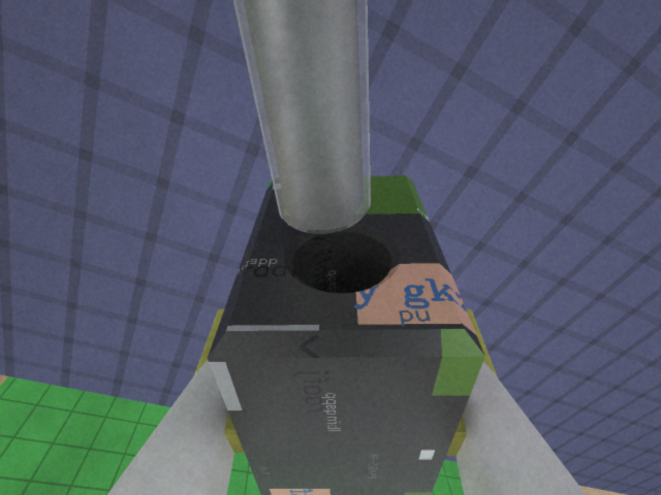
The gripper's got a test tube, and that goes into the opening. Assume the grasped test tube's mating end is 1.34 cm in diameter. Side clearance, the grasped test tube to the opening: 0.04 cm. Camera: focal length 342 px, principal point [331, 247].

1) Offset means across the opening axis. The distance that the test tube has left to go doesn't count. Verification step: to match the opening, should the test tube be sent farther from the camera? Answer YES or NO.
NO
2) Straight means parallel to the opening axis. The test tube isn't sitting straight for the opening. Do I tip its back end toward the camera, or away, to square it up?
Away
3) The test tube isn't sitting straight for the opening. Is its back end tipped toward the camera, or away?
Toward
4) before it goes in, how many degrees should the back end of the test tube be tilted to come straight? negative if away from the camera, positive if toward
-2°
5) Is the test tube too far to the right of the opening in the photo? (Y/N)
N
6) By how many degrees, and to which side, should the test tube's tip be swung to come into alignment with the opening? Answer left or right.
3 degrees, left
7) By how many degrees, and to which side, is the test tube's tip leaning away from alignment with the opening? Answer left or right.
3 degrees, right
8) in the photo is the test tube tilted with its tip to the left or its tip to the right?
right
